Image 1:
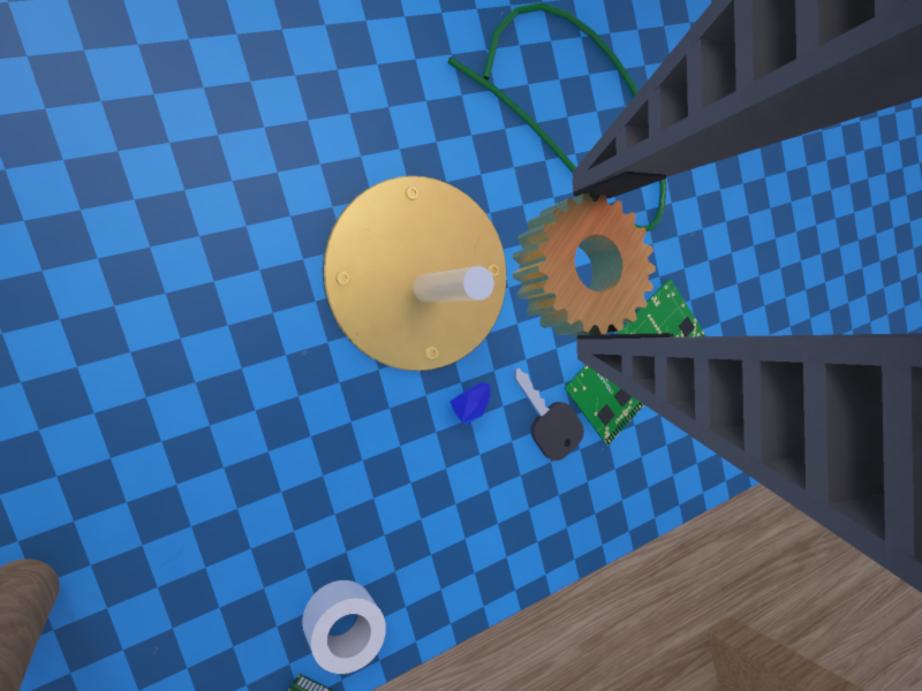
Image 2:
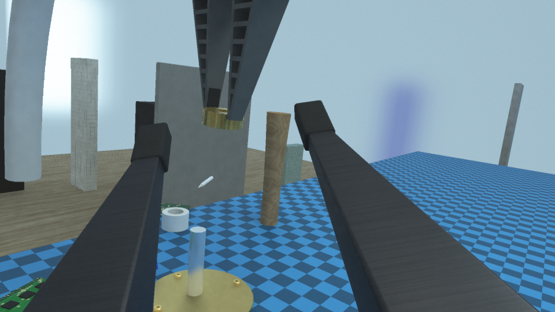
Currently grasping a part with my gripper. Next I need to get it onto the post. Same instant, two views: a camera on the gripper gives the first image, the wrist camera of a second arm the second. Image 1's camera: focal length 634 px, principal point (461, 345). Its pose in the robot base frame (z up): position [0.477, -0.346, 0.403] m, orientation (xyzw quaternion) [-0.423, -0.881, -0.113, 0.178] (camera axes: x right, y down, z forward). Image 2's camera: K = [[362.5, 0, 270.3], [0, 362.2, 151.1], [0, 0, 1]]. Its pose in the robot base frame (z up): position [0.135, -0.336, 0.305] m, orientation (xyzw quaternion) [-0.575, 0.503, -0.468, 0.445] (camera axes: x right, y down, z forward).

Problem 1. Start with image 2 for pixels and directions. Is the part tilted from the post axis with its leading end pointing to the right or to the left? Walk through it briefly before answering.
Leading end at (222, 125)
10 mm back along its center line: (223, 112)
If it were straight, that would be at (223, 112)
The difference has a component of 0.6 px to the right
At about 1.3 px/mm, that's 0.6 / 1.3 = 0.5 mm
Its back end leans asin(0.5 / 10) = 3° that way, so its leading end points to the left
Answer: left

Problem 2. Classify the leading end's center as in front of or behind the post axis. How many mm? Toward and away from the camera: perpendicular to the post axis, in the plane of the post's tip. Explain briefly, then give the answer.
Image 2: leading end at (222, 125), post at (198, 229)
Image 1: leading end at (570, 271), post at (478, 283)
Let g be the gap along the axis, d the offset away from image 2's camera, and s the offset to the right in image 2
s ≈ 13.6 mm
In image 2 it looks 79.6 mm out along the axis: 0.92 g + 0.38 d - 0.01 s = 79.6
In image 1 it looks -0.8 mm across the axis (down is positive): 0.83 d - 0.55 s = -0.8
Solving: g = 83.3 mm, d = 8.0 mm
Answer: behind, 8.0 mm
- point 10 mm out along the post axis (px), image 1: (491, 282)
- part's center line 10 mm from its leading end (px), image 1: (595, 264)
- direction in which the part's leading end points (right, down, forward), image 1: [-0.41, 0.05, 0.91]
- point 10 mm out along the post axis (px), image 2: (198, 217)
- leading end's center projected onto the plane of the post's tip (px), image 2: (215, 226)
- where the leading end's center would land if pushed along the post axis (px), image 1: (439, 284)
